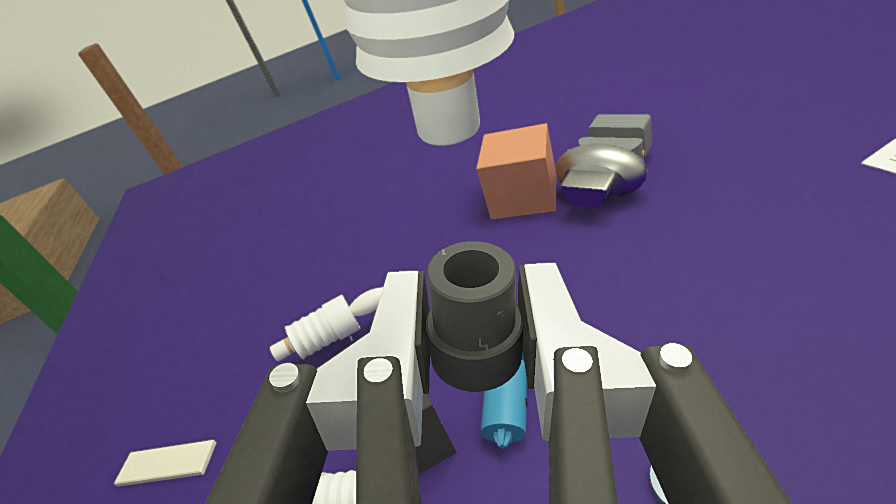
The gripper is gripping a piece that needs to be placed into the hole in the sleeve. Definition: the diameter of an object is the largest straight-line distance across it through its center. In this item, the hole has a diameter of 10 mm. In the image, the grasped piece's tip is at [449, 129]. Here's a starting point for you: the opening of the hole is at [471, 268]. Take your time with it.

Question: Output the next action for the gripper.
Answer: Tilt the piece's back end 5.2° to the right, pivoting on its tip. Shift the piece 1.9 mm to the right. Then guide it straight in.
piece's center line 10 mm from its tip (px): [436, 61]
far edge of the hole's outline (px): [469, 250]
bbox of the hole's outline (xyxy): [443, 250, 499, 288]
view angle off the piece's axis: 61.2°
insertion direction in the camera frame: [0.07, 0.76, 0.64]
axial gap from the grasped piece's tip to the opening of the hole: 27.1 mm
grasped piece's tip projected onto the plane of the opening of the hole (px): [460, 268]
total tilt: 5.6°
